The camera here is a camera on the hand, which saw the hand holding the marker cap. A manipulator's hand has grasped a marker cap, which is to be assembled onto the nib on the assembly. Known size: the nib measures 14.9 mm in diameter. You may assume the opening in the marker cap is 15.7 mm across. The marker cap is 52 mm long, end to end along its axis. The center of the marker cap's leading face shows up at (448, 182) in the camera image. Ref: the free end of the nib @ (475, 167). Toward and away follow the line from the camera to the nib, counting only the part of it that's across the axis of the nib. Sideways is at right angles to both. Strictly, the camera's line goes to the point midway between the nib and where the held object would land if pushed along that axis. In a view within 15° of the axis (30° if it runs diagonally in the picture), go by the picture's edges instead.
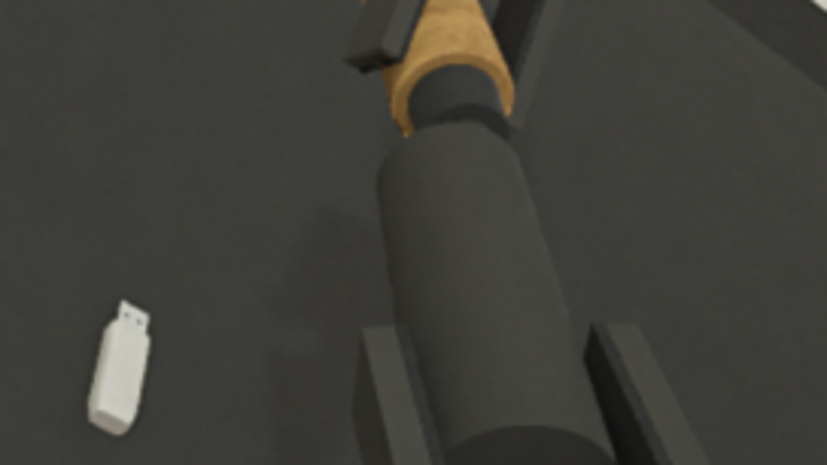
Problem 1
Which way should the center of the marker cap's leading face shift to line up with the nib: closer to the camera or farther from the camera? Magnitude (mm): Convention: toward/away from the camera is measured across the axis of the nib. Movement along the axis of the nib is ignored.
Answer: farther, 11.9 mm
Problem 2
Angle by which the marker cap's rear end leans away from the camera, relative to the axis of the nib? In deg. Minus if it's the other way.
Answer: -1
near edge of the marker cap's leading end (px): (429, 125)
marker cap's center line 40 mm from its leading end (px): (500, 405)
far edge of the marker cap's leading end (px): (466, 236)
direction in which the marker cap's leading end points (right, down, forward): [0.05, -0.50, 0.87]
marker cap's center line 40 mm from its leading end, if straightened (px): (517, 406)
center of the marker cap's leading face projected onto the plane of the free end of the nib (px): (426, 113)
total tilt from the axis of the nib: 3°
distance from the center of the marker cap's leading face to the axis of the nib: 12.6 mm
